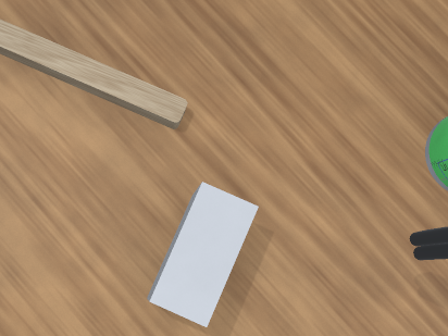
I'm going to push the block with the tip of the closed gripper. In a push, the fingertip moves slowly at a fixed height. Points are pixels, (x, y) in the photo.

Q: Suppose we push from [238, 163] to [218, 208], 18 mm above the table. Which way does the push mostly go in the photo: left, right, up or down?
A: down

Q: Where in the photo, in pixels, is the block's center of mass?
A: [199, 255]

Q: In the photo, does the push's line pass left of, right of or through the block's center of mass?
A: Through it

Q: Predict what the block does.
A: It slides along with almost no turn.
